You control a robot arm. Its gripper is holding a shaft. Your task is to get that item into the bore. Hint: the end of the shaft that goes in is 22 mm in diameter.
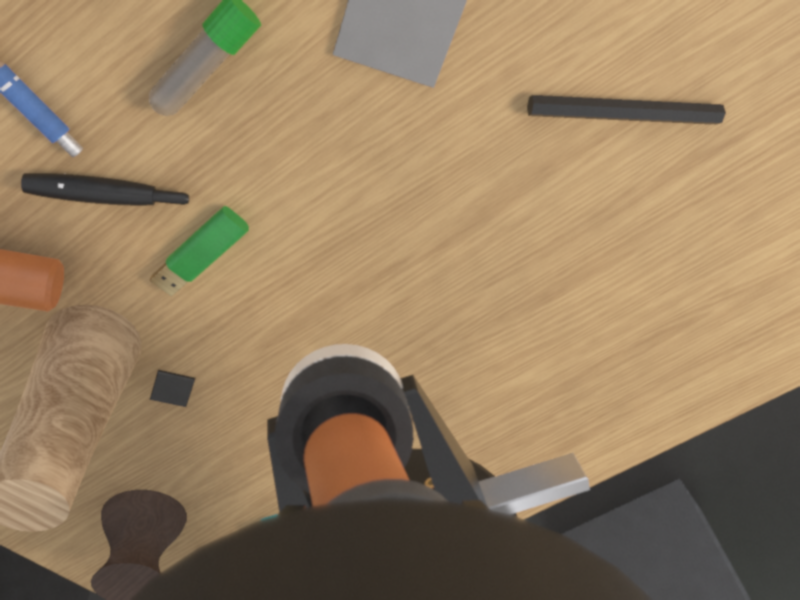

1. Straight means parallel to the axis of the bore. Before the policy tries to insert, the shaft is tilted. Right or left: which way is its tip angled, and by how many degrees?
Left, 8 degrees
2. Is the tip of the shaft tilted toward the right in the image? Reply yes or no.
no
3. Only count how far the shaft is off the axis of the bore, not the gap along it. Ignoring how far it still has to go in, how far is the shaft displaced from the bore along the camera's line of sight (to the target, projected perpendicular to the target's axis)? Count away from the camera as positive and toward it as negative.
+2.0 mm
